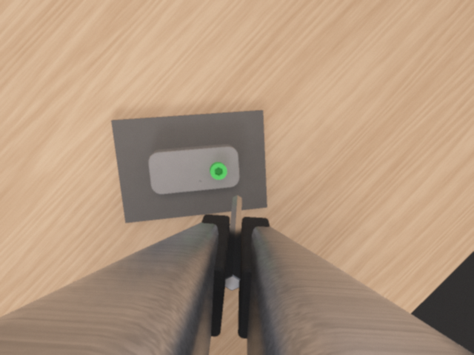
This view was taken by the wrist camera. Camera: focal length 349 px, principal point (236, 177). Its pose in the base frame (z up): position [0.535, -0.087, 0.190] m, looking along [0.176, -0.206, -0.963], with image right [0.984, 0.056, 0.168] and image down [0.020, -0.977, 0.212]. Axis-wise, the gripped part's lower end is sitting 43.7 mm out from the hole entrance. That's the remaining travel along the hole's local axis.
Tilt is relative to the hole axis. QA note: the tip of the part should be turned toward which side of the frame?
Left

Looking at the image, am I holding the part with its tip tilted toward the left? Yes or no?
No

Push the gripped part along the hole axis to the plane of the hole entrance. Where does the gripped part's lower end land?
(222, 176)

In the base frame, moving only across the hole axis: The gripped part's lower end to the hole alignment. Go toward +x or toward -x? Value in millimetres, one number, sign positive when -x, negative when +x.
2.0

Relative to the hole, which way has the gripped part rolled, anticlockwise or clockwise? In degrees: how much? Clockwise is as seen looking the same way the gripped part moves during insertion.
Hard to tell from this view: somewhere between 33 deg clockwise and 3 deg clockwise. A closer look or another angle would help.

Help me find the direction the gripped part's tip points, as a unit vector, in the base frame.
[0.18, 0.04, -0.98]

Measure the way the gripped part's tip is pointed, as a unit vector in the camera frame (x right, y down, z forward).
[0.02, -0.25, 0.97]

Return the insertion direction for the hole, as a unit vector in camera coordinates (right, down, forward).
[-0.17, -0.21, 0.96]

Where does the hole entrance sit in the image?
(218, 171)

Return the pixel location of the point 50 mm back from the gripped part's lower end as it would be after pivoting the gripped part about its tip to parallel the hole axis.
(271, 255)

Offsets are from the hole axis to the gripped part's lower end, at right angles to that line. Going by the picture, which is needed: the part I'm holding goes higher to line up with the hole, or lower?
higher

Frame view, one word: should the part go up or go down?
up

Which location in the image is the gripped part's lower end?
(237, 199)

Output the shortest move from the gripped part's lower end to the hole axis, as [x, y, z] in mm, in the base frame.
[-2.0, 2.3, 0.0]

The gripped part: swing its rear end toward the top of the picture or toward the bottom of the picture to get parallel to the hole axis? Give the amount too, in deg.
Up, 2 deg

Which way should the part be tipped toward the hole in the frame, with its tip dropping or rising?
dropping

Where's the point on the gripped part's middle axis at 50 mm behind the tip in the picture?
(233, 262)

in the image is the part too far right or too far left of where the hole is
too far right

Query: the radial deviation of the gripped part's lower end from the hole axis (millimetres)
3.1 mm
